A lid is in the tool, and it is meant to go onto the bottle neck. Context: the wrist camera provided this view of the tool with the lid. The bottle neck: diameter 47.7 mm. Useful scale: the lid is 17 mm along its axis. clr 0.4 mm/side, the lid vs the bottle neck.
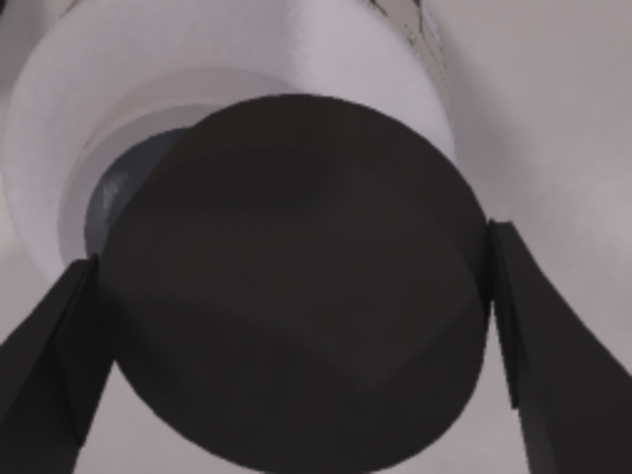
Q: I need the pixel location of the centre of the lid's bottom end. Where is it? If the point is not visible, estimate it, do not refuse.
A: (315, 261)
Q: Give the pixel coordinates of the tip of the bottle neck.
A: (213, 245)
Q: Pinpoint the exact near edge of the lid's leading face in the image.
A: (350, 100)
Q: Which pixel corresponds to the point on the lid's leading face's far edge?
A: (284, 399)
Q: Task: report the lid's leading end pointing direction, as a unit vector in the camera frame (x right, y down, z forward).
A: [0.14, -0.48, 0.87]
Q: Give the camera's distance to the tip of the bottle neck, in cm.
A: 18.6 cm
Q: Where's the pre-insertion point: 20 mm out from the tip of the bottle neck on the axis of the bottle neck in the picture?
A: (194, 311)
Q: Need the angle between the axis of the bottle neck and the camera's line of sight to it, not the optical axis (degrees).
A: 28.1°
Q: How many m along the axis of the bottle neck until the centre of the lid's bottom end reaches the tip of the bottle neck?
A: 0.0079 m
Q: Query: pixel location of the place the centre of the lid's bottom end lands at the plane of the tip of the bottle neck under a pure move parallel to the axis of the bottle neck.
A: (318, 237)
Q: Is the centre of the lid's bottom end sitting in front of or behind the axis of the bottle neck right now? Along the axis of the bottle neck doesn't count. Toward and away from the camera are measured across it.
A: In front
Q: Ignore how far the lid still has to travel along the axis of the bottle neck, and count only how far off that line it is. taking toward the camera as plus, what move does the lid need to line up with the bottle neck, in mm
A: -5.0 mm
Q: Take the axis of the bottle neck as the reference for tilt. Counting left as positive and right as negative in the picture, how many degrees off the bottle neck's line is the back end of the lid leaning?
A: 8.1°
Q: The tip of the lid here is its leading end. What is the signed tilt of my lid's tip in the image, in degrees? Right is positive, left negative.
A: 8.1°
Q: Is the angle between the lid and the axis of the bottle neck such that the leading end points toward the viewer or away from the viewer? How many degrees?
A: Toward, 5.2°
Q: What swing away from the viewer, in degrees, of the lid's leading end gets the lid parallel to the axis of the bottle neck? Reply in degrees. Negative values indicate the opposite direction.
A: 5.2
